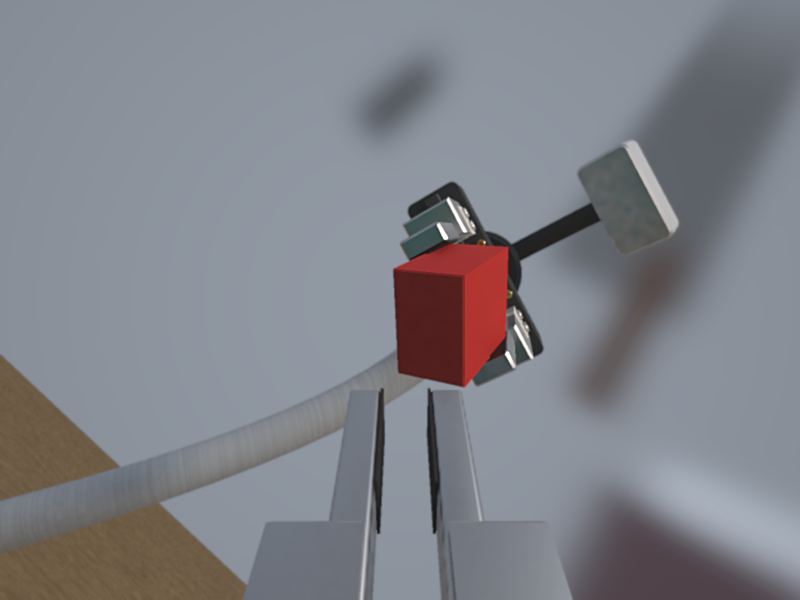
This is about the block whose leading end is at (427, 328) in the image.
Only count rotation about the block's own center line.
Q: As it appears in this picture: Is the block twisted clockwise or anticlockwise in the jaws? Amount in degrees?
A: clockwise, 30 deg
